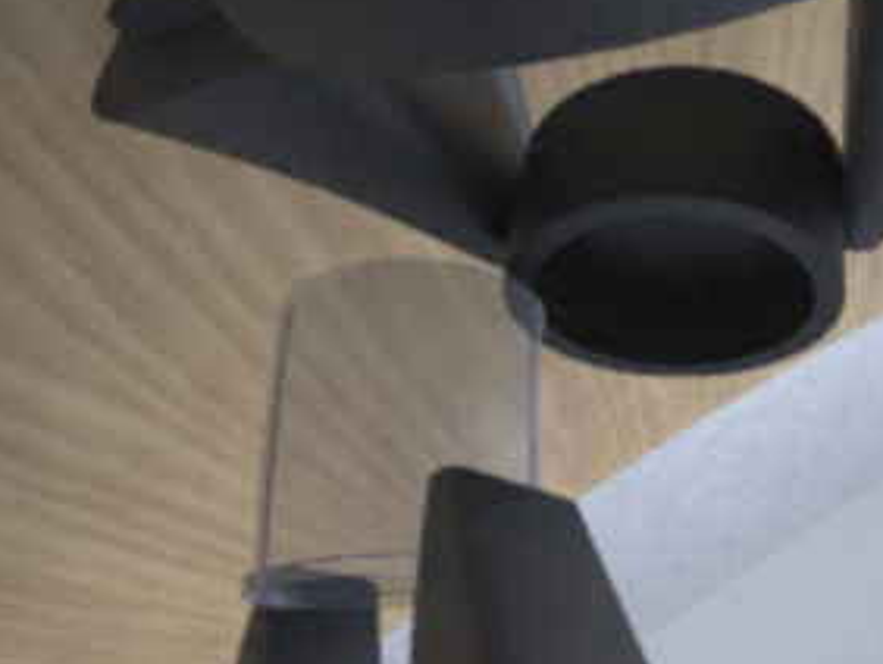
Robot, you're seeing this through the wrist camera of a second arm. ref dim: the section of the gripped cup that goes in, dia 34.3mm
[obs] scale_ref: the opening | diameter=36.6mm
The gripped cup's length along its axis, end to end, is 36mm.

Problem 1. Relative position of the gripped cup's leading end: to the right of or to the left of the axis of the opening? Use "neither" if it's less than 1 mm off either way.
left
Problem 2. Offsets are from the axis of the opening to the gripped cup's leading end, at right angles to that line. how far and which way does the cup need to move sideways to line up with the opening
33.4 mm right
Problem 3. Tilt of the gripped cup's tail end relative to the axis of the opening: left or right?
right
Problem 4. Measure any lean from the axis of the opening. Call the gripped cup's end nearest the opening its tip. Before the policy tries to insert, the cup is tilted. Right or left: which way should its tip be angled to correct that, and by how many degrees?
Right, 4 degrees
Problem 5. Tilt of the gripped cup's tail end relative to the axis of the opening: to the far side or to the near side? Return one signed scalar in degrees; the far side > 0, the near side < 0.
8
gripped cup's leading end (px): [410, 316]
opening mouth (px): [673, 300]
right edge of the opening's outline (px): [808, 321]
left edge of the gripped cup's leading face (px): [283, 323]
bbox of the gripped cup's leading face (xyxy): [280, 258, 542, 361]
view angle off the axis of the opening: 57 degrees
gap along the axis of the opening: 2.8 mm
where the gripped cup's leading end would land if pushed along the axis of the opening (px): [414, 297]
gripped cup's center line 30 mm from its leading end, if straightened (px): [378, 535]
